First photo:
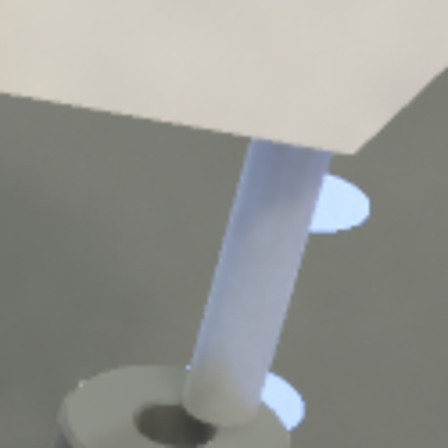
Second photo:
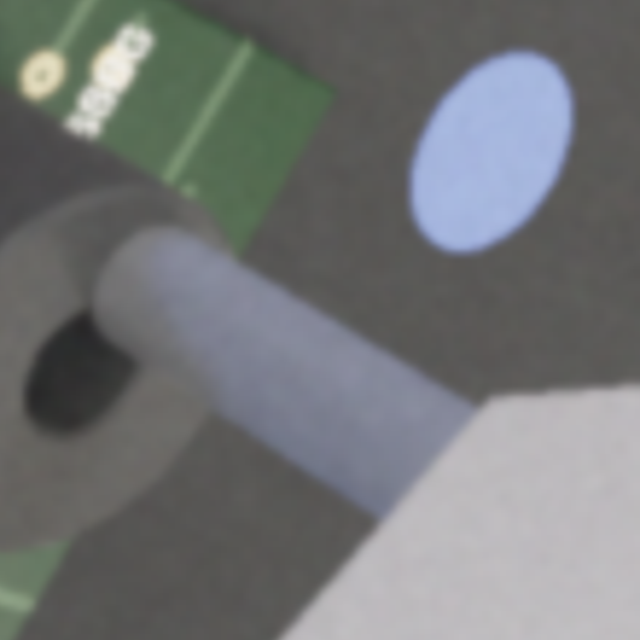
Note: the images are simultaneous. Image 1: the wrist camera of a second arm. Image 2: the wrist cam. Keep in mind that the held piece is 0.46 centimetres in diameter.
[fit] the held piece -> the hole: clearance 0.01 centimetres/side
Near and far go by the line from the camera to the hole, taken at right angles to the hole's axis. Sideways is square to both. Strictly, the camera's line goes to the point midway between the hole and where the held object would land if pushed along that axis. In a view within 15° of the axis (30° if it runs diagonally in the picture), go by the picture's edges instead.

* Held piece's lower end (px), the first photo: (219, 405)
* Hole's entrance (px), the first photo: (175, 423)
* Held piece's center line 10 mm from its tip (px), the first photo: (257, 269)
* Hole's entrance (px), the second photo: (86, 371)
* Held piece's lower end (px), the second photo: (146, 284)
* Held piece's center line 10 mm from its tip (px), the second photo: (320, 394)
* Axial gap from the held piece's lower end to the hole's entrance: 0.2 mm
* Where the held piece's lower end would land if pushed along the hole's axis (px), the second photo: (144, 283)
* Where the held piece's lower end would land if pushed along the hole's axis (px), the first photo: (218, 407)
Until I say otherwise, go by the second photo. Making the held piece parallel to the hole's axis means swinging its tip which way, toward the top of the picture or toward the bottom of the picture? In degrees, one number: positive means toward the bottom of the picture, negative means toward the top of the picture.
+0.1
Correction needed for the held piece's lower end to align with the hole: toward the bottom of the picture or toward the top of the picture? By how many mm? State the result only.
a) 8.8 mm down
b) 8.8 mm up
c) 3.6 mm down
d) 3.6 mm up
c
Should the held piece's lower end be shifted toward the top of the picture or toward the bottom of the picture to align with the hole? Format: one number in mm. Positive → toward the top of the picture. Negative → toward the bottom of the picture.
-3.6
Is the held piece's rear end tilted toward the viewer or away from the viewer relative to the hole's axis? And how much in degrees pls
0.1° toward
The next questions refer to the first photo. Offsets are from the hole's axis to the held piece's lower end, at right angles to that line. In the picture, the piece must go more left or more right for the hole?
More left
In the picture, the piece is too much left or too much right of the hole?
Too much right
